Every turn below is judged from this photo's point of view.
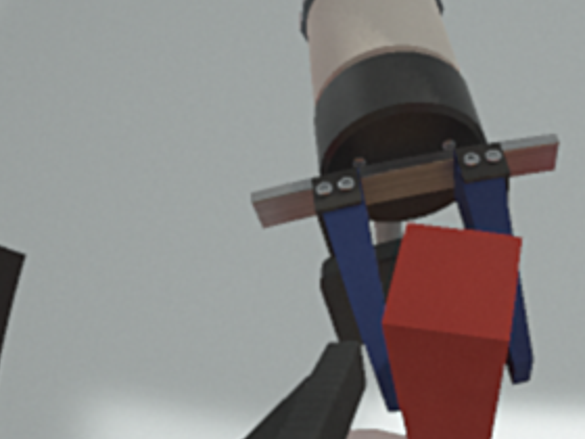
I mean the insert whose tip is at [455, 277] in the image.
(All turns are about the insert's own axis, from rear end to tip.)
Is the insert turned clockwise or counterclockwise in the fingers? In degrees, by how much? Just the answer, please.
clockwise, 21.8°
